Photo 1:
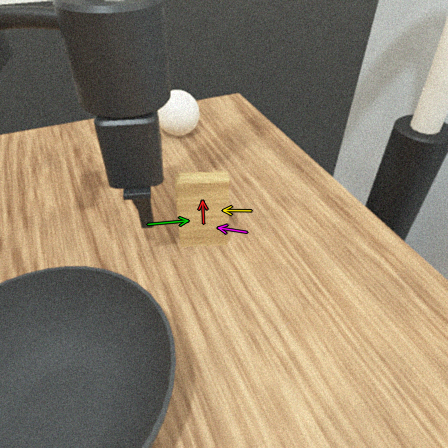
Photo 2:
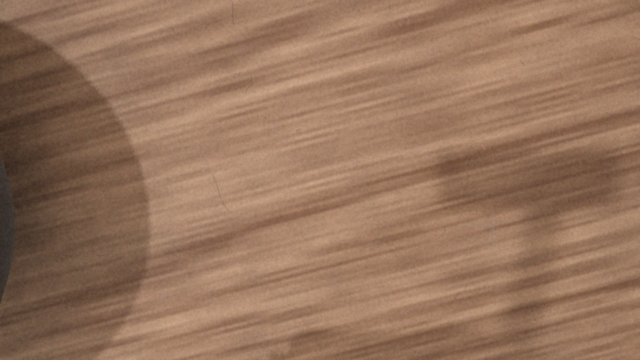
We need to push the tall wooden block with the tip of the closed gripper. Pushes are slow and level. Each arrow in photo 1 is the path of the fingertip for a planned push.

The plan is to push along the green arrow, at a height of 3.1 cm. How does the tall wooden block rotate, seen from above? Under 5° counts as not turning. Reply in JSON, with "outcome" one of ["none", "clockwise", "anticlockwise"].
{"outcome": "none"}
